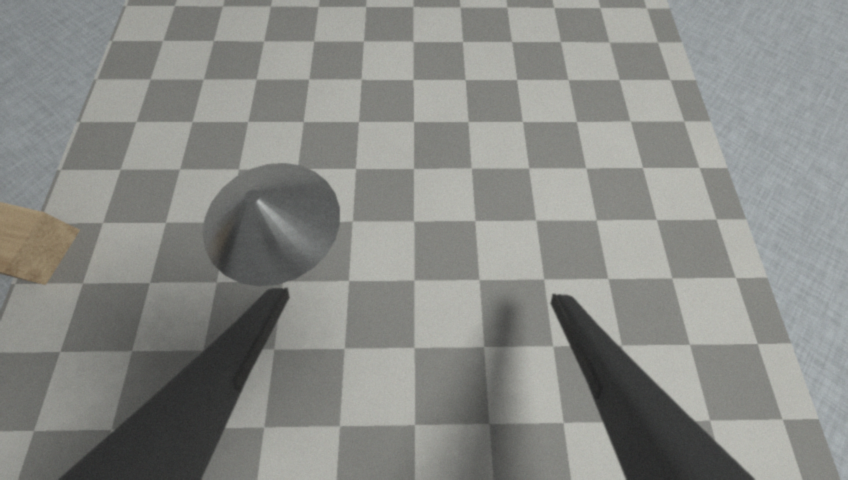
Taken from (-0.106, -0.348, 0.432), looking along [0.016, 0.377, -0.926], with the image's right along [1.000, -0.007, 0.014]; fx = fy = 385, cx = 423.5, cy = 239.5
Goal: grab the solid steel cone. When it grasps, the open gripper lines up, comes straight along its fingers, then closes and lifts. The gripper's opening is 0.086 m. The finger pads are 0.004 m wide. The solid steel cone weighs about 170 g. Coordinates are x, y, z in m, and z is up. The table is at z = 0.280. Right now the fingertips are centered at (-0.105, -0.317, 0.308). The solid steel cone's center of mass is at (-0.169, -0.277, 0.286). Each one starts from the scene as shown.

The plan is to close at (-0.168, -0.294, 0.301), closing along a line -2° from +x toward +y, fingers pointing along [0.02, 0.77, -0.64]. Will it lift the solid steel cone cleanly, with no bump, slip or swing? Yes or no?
No

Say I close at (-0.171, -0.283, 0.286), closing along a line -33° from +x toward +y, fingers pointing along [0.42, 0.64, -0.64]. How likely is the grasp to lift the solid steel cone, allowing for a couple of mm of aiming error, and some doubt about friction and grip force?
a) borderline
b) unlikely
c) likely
b

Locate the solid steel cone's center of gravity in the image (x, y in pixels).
(267, 214)
